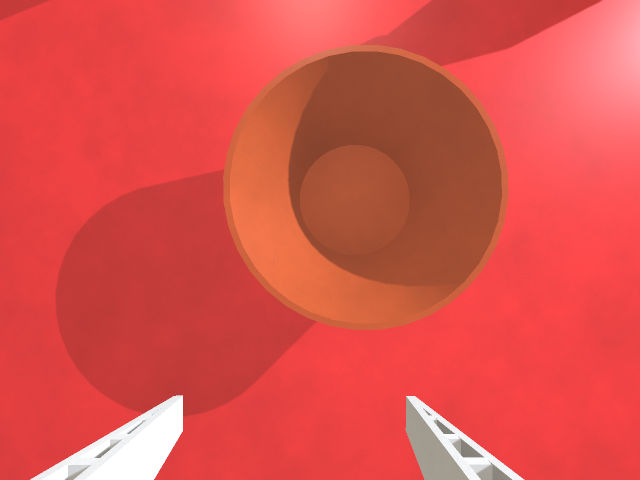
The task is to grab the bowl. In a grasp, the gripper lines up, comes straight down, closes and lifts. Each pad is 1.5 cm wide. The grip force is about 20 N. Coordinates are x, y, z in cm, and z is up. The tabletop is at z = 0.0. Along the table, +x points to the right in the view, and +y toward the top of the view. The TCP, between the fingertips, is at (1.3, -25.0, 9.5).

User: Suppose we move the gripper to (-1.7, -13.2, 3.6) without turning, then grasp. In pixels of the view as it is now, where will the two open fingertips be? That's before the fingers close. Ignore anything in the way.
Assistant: (171, 167) and (330, 168)

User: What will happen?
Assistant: It swings in the fingers, since they grip too far from its center of mass.

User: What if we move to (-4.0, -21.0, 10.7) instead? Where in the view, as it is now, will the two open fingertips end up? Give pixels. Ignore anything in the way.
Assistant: (34, 327) and (278, 327)

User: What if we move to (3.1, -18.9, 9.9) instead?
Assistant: (220, 270) and (449, 271)

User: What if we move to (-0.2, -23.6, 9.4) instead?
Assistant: (149, 379) and (370, 379)

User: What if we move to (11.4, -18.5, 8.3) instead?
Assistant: (409, 260) and (614, 260)

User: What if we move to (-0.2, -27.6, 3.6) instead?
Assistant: (196, 407) and (355, 407)

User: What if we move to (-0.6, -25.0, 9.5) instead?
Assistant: (138, 413) and (361, 413)
